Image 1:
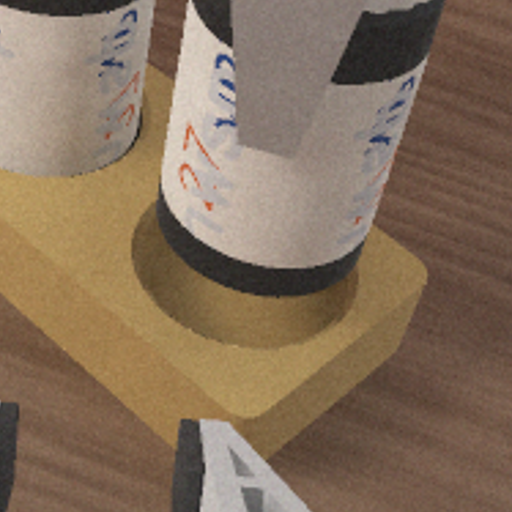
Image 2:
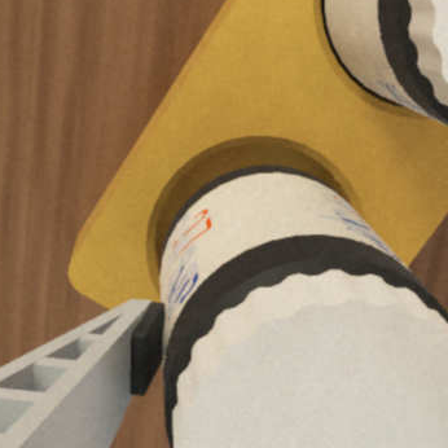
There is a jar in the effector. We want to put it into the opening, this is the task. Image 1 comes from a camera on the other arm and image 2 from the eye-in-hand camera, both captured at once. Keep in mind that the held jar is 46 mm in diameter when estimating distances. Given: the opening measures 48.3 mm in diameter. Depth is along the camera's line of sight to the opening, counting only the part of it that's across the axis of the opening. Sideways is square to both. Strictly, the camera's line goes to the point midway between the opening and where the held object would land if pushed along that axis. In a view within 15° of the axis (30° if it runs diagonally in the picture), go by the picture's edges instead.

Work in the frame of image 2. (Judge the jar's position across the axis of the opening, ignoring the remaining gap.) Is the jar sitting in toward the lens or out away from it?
out
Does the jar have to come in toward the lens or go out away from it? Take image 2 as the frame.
in
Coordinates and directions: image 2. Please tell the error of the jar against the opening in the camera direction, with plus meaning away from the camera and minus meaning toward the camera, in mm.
+0.9 mm
